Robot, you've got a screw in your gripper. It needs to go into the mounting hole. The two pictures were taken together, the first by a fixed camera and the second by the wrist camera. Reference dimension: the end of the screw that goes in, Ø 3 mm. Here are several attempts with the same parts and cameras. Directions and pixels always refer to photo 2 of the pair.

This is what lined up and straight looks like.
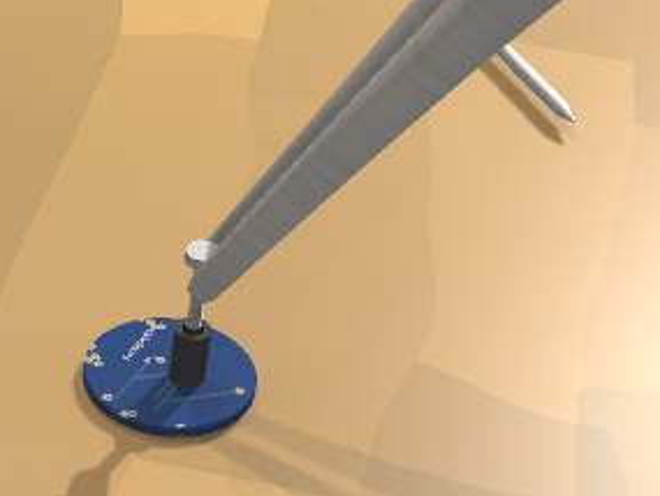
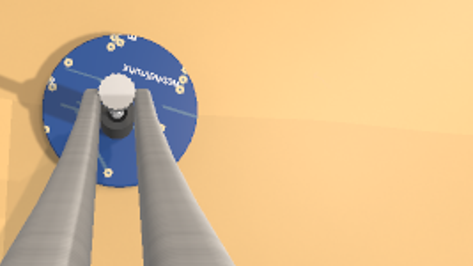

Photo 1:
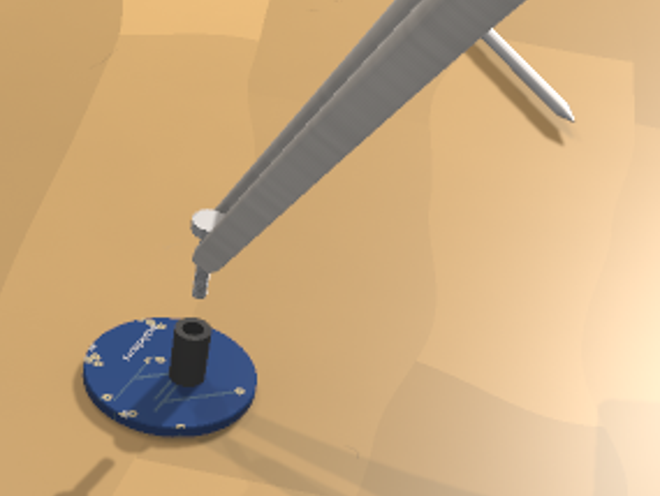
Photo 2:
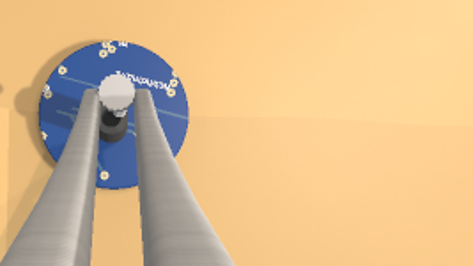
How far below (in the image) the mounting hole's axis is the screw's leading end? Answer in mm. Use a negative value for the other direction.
+0.1

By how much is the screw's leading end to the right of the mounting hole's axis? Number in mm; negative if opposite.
+1.8

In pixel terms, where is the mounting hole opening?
[111, 117]

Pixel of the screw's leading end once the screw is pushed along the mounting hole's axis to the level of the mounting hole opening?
[119, 117]

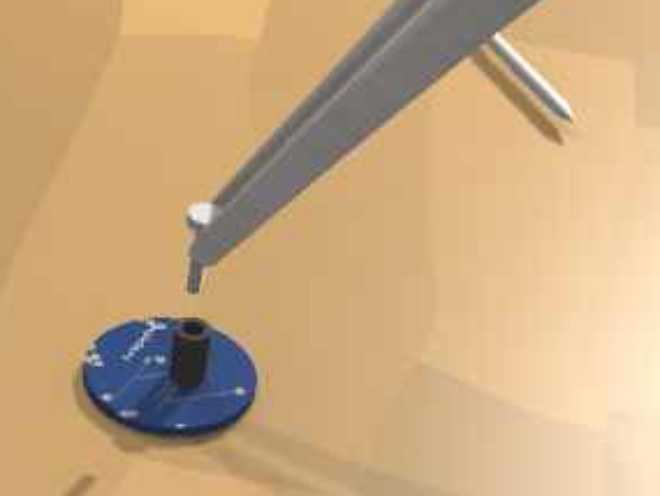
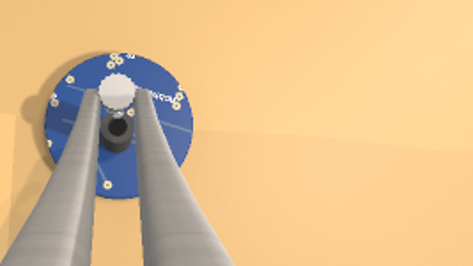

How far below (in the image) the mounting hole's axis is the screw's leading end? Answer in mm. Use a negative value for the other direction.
-1.0

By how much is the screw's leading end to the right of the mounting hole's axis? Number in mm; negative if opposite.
-0.3

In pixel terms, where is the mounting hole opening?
[117, 126]

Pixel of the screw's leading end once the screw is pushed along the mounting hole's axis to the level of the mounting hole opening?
[116, 122]
